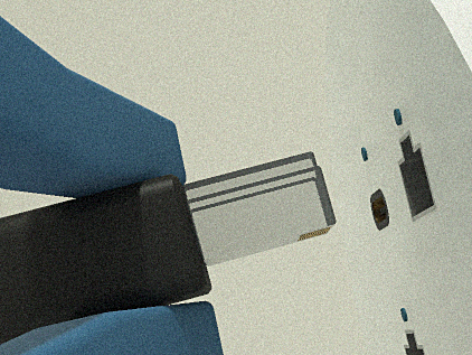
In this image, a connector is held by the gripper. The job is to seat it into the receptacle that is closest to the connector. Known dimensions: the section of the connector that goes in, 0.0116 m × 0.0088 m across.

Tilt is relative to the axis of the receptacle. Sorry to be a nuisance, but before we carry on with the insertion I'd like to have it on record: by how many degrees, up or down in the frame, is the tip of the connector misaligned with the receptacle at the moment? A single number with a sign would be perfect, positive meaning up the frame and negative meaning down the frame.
+2°
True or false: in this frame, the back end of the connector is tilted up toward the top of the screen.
False
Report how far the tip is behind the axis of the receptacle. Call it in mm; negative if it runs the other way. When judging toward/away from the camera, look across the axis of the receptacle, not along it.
-4
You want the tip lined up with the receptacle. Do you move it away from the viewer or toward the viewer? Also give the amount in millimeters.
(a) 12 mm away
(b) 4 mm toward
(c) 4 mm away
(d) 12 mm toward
c
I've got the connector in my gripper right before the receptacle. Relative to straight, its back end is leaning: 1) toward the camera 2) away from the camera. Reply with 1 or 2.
2
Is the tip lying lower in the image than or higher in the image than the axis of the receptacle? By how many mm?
0 mm
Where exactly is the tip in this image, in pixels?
[325, 200]
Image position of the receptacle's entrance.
[416, 184]
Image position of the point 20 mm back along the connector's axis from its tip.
[151, 247]
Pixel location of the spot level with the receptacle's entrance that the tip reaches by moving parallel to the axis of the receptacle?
[424, 178]
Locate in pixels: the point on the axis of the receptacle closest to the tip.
[320, 205]
